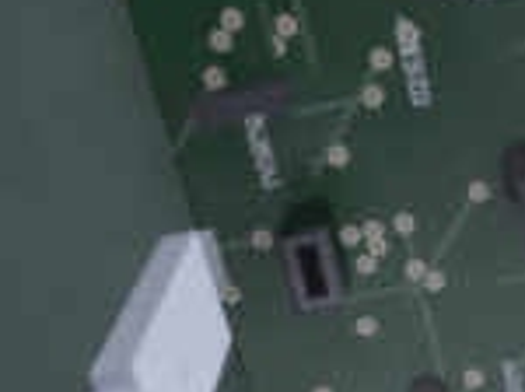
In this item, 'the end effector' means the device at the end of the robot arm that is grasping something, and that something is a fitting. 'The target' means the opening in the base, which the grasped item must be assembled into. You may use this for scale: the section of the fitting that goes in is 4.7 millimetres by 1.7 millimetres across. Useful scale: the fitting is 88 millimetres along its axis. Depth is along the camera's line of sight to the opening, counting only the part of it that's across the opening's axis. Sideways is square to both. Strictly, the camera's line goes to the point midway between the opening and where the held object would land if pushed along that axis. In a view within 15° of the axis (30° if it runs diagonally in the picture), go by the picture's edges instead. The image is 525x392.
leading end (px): (211, 254)
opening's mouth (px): (310, 272)
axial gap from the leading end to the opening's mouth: 0.0058 m
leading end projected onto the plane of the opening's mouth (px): (218, 237)
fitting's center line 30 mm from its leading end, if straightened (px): (163, 368)
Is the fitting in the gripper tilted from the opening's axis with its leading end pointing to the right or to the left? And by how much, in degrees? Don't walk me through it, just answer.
0°
